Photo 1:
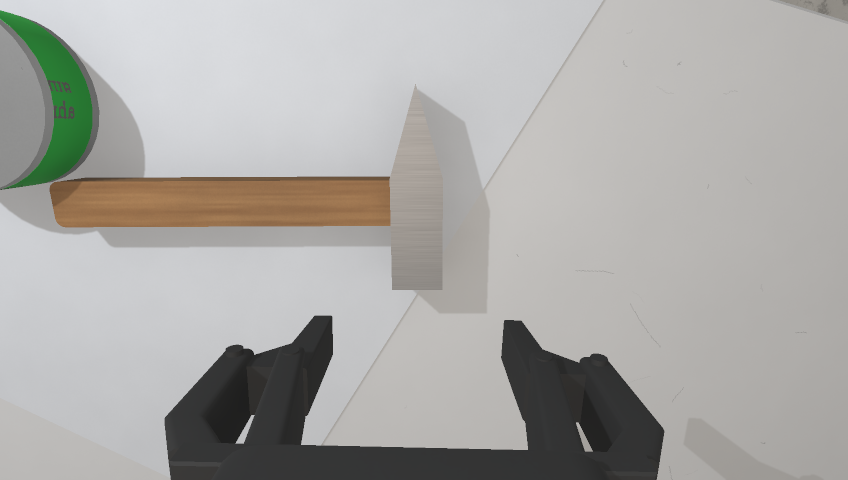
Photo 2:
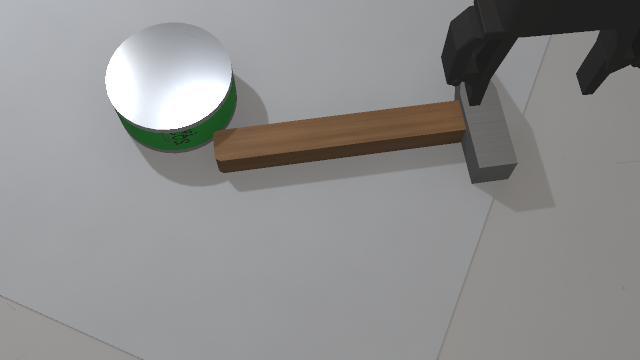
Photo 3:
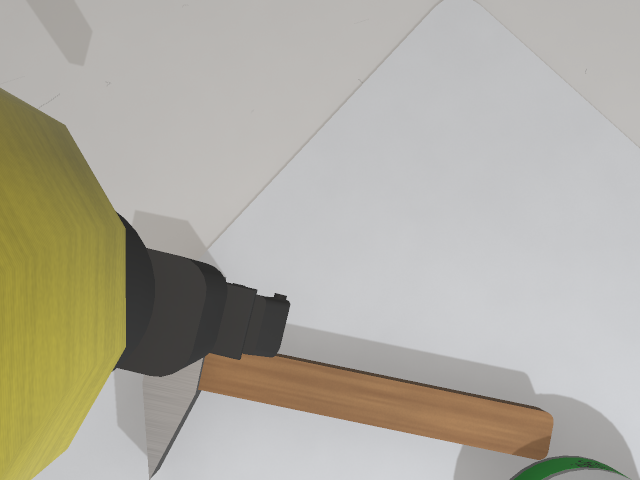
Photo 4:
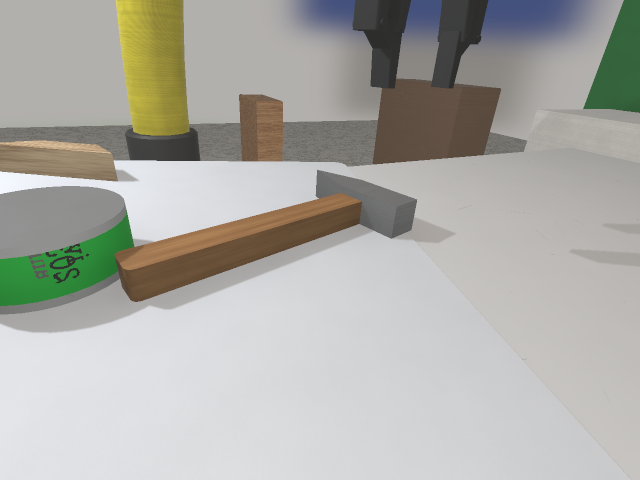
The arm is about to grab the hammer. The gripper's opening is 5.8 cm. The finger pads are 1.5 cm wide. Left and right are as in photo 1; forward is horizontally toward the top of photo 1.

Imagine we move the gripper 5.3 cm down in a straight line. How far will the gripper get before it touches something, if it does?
All the way
